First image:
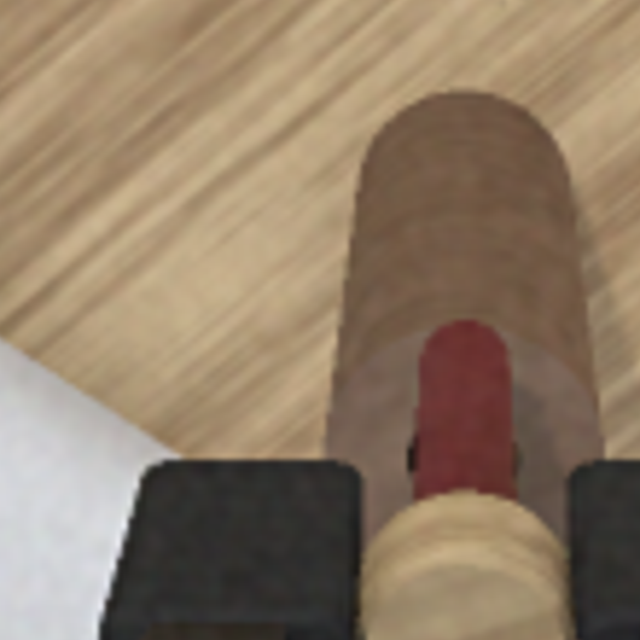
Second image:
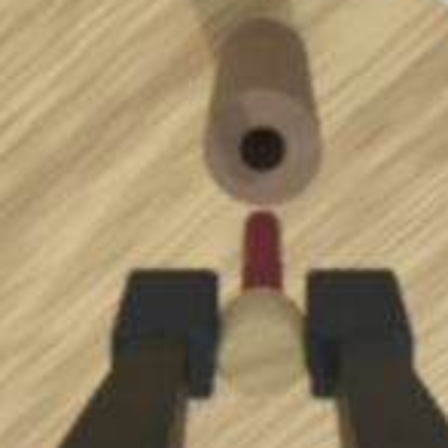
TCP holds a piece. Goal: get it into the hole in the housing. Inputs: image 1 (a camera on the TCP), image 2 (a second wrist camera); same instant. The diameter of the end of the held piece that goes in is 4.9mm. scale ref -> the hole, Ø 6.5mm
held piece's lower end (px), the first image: (464, 363)
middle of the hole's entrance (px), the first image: (463, 460)
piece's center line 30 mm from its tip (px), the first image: (465, 570)
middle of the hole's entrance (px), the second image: (262, 149)
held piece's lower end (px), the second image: (262, 227)
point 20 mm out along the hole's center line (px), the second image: (262, 193)
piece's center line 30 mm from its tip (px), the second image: (262, 319)
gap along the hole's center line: 8 mm
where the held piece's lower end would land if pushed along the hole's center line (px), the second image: (262, 209)
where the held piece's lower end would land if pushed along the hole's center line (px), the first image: (464, 319)
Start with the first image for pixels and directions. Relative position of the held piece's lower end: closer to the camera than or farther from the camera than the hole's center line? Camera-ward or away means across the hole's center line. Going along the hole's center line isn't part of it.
closer
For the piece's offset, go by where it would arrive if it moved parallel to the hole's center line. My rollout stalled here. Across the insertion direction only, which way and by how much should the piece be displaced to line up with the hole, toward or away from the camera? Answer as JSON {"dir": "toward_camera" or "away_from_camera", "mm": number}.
{"dir": "away_from_camera", "mm": 8}
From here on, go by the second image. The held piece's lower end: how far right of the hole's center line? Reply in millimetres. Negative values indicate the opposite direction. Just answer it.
0
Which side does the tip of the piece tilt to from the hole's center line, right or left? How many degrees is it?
0°
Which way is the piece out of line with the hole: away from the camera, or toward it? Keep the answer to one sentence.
It is out of line away from the camera.
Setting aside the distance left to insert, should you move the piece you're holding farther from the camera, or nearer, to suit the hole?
Nearer
